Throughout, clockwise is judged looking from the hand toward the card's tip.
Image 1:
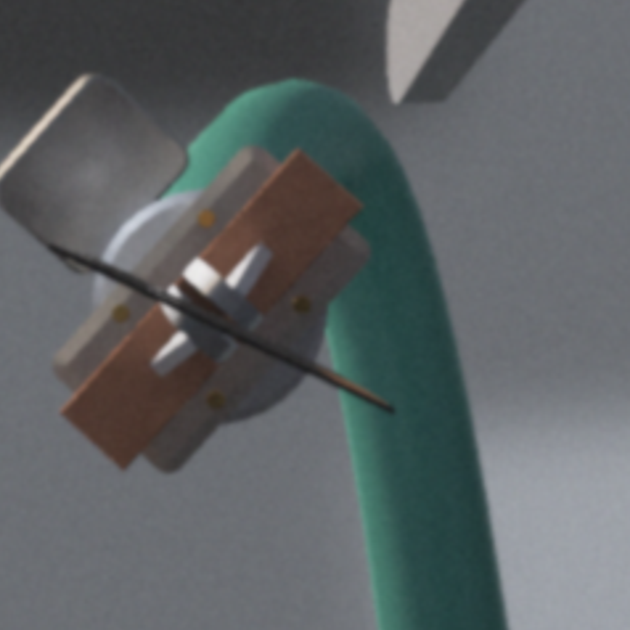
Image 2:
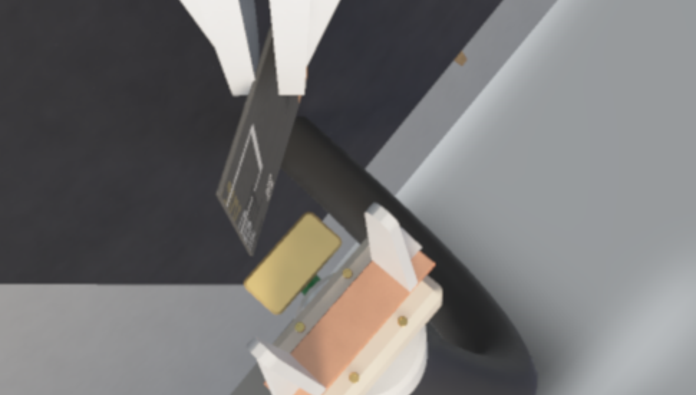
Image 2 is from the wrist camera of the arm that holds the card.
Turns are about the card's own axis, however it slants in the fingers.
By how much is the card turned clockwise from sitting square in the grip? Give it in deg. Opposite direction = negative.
17

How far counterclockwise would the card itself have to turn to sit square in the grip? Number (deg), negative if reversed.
17
